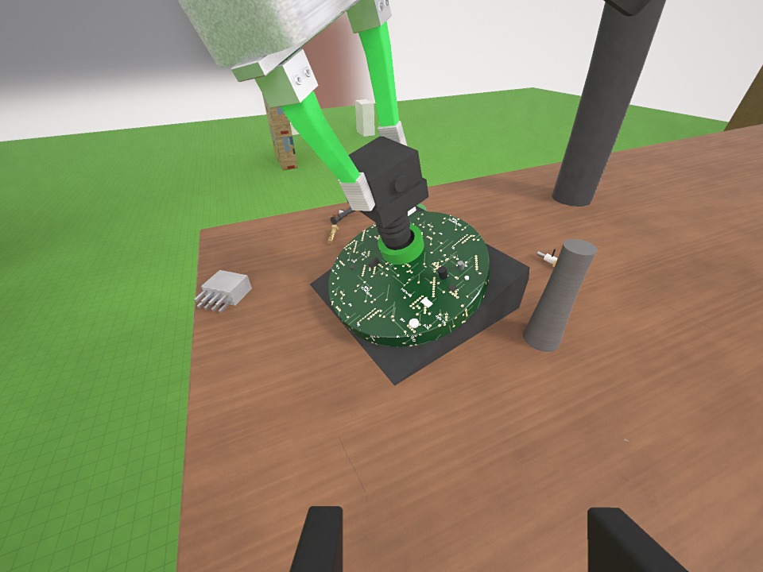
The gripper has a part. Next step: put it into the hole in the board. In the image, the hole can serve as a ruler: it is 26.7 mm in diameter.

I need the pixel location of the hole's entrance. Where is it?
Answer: (399, 238)

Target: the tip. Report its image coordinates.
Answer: (396, 236)

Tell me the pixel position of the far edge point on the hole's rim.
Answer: (396, 229)

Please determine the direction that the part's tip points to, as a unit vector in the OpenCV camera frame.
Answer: [0.23, 0.63, 0.74]

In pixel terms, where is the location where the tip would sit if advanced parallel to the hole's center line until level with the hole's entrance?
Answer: (397, 240)

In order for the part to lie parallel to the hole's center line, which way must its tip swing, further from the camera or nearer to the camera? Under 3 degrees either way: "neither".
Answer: neither

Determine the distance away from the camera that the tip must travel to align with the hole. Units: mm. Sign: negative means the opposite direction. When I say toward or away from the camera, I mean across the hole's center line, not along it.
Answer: +2
